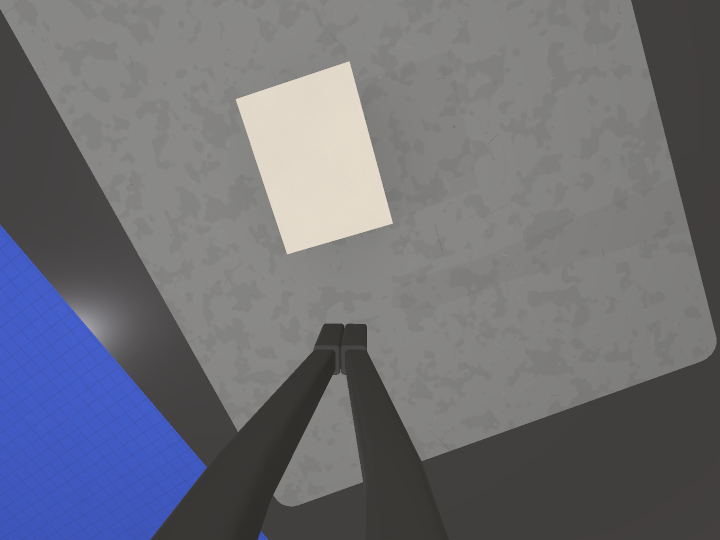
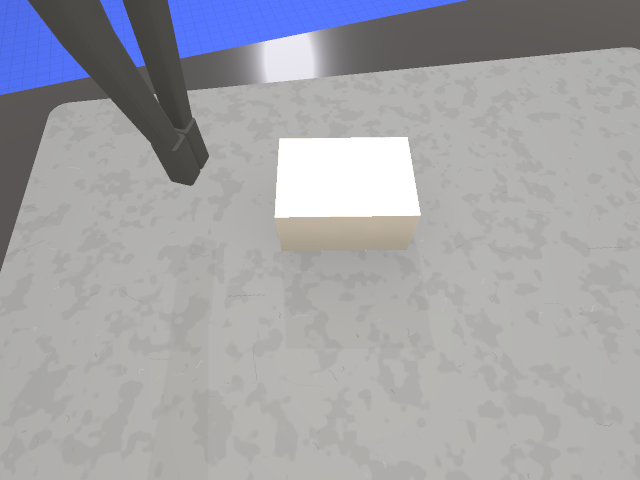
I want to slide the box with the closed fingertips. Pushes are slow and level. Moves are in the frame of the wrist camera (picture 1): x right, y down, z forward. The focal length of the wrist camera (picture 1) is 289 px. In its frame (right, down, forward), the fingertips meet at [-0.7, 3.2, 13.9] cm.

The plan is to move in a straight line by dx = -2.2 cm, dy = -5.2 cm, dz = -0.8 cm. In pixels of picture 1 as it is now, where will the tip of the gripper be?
[296, 224]

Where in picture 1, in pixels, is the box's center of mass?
[322, 169]

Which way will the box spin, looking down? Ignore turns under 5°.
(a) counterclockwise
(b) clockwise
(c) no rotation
b
